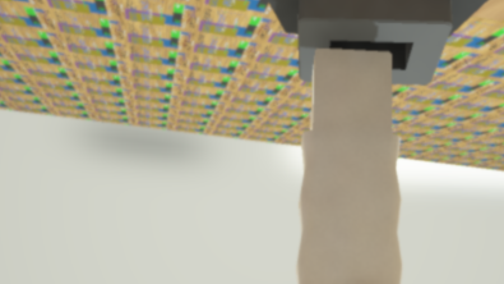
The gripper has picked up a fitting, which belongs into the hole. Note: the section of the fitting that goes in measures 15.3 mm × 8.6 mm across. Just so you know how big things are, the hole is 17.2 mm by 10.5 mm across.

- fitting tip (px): (350,61)
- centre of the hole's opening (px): (369,55)
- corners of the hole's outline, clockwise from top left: (329,40), (413,42), (405,70), (328,67)
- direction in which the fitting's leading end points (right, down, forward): [0.05, -0.94, 0.33]
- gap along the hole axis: 3.6 mm
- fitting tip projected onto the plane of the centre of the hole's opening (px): (351,46)
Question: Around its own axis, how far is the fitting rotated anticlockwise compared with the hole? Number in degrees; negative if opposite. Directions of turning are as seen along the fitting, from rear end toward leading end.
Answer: -4
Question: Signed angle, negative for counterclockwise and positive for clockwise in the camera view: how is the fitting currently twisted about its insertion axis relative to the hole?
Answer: 4°
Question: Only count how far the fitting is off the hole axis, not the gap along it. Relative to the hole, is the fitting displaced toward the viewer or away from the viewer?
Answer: Toward the viewer
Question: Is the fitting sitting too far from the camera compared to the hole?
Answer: No
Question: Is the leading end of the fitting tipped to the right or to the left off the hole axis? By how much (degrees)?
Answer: left, 1 deg
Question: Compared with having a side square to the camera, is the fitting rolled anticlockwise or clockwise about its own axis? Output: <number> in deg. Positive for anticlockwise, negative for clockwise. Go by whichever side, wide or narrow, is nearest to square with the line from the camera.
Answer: -7
